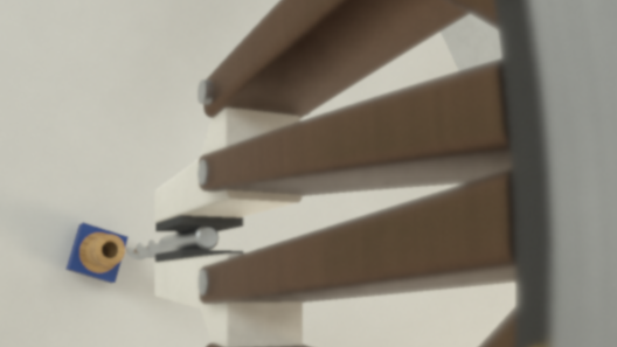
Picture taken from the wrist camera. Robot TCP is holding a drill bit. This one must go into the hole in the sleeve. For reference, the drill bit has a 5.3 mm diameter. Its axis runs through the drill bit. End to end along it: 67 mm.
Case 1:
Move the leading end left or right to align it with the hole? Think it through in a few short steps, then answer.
Leading end at (133, 252), hole at (110, 249)
Gap along the axis ≈ 8.2 mm
Pushed straight in, it lands at (127, 253)
Its miss has a component of 17.3 px right
Scale that way ≈ 2.98 px/mm
Offset = 17.3 / 2.98 = 5.8 mm
Final answer: left
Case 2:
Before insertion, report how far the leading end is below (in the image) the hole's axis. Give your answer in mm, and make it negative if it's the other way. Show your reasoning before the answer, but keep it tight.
Leading end at (133, 252), hole at (110, 249)
Gap along the axis ≈ 8.2 mm
Pushed straight in, it lands at (127, 253)
Its miss has a component of 3.8 px down in the image
Scale that way ≈ 3.06 px/mm
Offset = 3.8 / 3.06 = 1.2 mm
Final answer: 1.2
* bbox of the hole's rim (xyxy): [101, 241, 118, 258]
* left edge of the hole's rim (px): (101, 249)
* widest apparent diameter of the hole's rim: 17 px
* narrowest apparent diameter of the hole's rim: 17 px
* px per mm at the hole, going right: 3.0
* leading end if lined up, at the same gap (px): (115, 248)
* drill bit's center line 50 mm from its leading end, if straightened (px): (183, 242)
